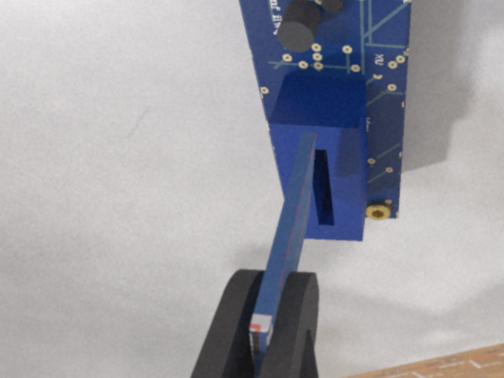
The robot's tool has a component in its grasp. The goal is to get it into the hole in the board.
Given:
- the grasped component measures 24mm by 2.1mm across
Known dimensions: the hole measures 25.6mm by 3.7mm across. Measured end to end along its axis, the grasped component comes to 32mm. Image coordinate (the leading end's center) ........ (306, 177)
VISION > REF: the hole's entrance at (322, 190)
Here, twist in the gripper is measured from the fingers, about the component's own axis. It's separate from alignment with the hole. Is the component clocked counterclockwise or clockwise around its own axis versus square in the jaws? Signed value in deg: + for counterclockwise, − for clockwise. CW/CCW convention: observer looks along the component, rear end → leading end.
-8

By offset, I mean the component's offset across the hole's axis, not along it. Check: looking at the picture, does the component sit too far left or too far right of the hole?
Too far left

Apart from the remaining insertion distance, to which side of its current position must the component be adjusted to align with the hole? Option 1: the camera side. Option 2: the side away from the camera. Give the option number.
2

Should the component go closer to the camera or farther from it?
Farther

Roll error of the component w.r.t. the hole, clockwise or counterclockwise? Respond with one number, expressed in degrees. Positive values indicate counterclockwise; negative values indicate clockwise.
-8
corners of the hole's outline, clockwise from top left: (307, 148), (326, 149), (334, 225), (318, 225)
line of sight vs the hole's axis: 53°
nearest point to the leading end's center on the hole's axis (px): (316, 219)
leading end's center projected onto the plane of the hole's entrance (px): (313, 147)
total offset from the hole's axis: 13.3 mm
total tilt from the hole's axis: 0°
